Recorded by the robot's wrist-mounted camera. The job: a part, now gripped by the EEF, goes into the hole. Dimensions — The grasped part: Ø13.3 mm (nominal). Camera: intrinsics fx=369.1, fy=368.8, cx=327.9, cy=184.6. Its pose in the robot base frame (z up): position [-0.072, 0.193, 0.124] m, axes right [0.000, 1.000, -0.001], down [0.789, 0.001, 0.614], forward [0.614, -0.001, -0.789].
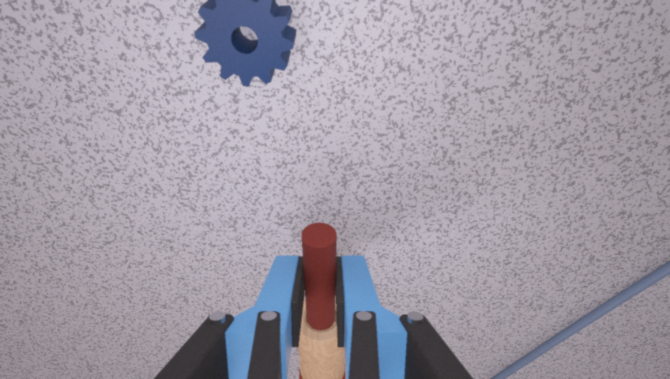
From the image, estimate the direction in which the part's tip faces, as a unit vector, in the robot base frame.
[1.00, 0.00, 0.00]
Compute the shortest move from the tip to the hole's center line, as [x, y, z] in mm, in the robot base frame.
[0.0, 0.2, -3.5]
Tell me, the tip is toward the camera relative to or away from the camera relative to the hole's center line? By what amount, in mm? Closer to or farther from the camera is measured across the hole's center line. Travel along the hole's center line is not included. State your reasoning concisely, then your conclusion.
Tip at [320, 317], hole at [321, 315]
Gap along the axis ≈ 3.8 mm
Pushed straight in, it lands at [320, 322]
Its miss has a component of 6.5 px toward the camera
Scale that way ≈ 1.89 px/mm
Offset = 6.5 / 1.89 = 3.4 mm
=> toward, 3.4 mm
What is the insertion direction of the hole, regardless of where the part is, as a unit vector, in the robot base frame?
[1.00, 0.00, 0.00]
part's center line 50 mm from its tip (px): [319, 243]
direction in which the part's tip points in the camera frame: [0.00, 0.79, 0.61]
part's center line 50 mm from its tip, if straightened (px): [319, 243]
